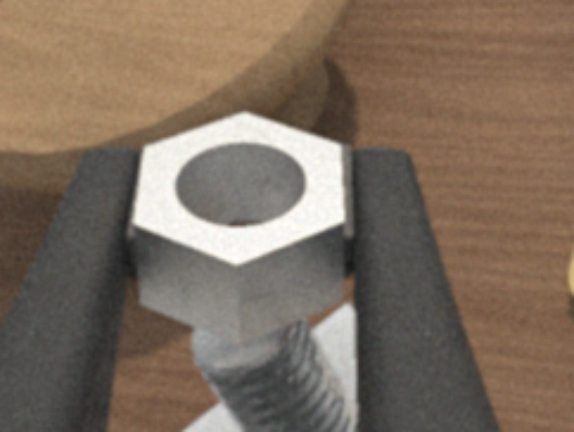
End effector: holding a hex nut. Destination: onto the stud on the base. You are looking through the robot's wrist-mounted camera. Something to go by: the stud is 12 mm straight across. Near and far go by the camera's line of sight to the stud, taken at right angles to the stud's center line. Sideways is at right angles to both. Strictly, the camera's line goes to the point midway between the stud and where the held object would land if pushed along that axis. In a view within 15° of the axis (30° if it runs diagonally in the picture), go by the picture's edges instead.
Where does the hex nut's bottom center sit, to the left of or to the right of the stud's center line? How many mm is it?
3.2 mm right
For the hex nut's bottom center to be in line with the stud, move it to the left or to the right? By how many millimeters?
3.2 mm left
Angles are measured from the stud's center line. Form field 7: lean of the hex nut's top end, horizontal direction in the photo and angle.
Right, 20.8°
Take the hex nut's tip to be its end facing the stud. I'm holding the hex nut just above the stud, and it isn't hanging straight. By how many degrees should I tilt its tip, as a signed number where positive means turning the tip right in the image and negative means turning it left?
20.8°
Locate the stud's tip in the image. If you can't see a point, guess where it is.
(241, 323)
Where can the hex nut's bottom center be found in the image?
(243, 264)
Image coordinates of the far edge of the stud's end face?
(223, 291)
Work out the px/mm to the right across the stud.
10.1
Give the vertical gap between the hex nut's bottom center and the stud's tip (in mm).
7.2
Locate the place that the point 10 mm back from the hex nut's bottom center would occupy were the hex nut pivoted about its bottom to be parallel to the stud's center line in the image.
(201, 192)
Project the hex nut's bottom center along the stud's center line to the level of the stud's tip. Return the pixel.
(272, 313)
